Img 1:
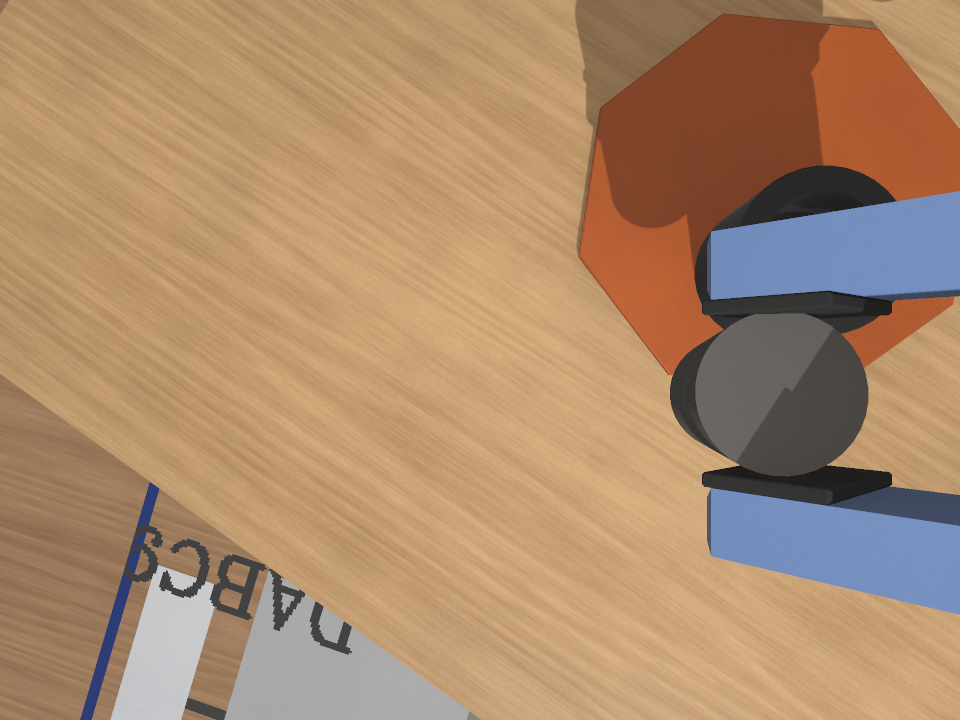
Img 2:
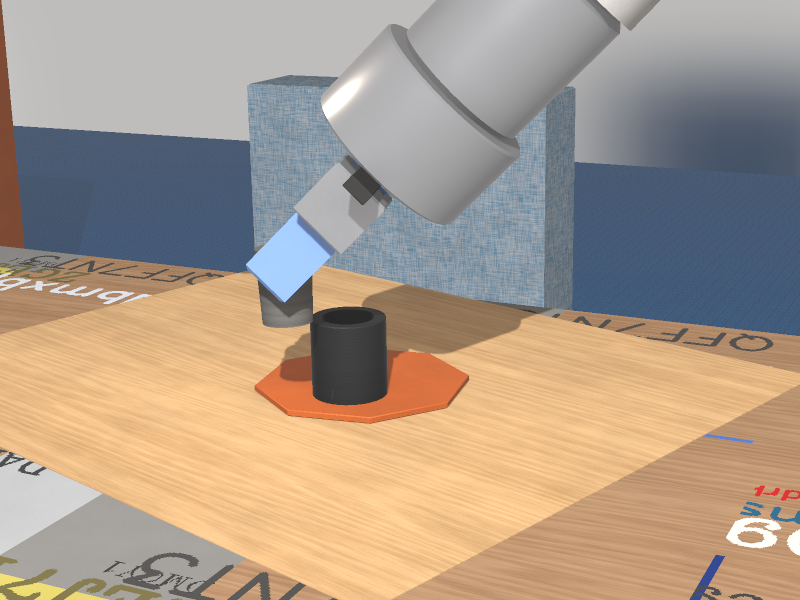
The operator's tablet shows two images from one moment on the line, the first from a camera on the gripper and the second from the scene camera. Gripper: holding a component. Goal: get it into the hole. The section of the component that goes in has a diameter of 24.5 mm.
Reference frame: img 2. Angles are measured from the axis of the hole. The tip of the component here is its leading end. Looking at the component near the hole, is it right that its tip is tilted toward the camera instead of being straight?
Yes

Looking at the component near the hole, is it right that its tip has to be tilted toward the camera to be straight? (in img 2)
No

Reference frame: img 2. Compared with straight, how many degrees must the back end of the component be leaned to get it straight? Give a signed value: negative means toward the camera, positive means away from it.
-3°

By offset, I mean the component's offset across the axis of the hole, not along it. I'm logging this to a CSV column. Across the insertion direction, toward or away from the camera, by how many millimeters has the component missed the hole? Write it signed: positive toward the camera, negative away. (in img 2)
24.7

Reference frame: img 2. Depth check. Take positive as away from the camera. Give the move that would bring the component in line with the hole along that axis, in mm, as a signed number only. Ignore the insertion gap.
+24.7

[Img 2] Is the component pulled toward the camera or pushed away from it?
pulled

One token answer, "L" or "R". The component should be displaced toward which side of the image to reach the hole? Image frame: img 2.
R
